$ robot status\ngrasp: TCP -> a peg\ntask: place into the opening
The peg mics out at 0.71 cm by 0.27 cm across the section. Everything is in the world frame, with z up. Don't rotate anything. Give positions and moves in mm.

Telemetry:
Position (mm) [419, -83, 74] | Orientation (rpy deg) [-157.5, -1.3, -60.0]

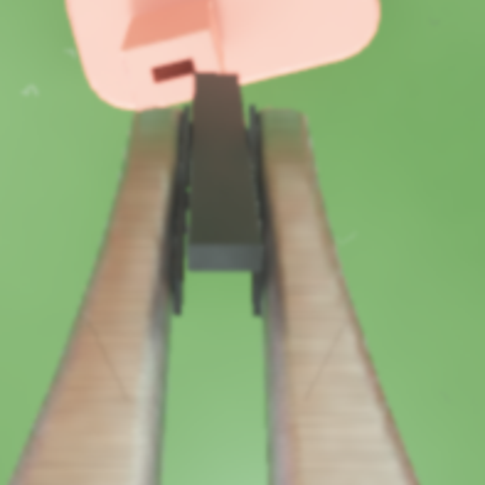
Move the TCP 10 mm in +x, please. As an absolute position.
[429, -83, 74]
